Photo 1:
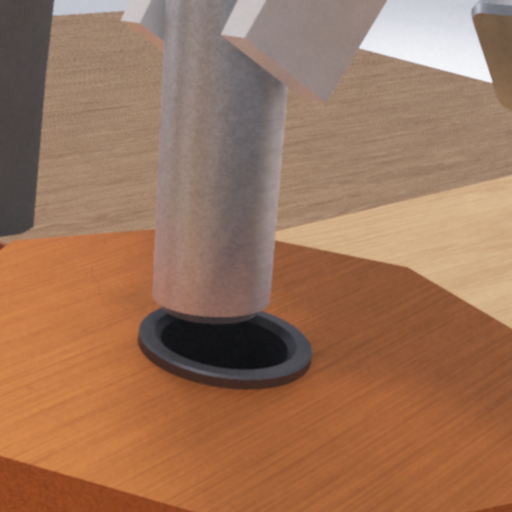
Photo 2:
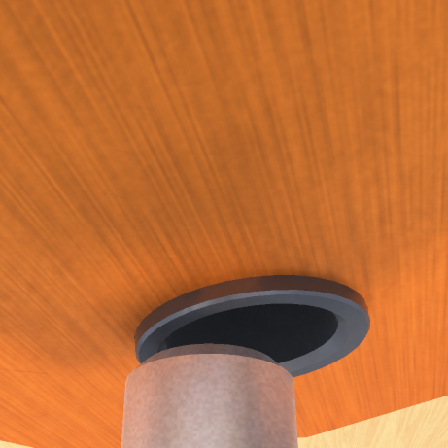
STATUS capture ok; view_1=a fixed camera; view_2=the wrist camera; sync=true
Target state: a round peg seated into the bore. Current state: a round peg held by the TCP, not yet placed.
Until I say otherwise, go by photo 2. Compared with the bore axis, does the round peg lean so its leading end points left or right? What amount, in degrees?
6° right

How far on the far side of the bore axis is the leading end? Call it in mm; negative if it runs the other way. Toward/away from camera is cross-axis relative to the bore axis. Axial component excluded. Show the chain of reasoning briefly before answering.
Photo 2: leading end at (209, 369), bore at (253, 346)
Photo 1: leading end at (210, 307), bore at (225, 336)
Let g be the gap along the axis, d the offset away from photo 2's camera, and s the offset to the right in photo 2
s ≈ -6.0 mm
In photo 2 it looks 2.0 mm out along the axis: 0.93 g + 0.37 d + 0.01 s = 2.0
In photo 1 it looks -3.4 mm across the axis (right is positive): -0.67 d + 0.74 s = -3.4
Solving: g = 2.8 mm, d = -1.6 mm
Answer: -1.6

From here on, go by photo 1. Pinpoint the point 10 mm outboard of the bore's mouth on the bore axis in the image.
(233, 284)

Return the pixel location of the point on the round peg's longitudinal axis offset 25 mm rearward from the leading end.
(218, 171)

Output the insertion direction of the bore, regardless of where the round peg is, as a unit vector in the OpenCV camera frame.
[-0.07, 0.90, 0.43]

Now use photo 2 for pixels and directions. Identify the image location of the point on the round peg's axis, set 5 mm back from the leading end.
(209, 409)

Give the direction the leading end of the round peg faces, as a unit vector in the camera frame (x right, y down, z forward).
[0.00, -0.82, 0.58]

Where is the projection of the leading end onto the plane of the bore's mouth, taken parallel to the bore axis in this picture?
(207, 348)

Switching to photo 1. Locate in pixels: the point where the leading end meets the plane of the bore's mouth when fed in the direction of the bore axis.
(207, 321)
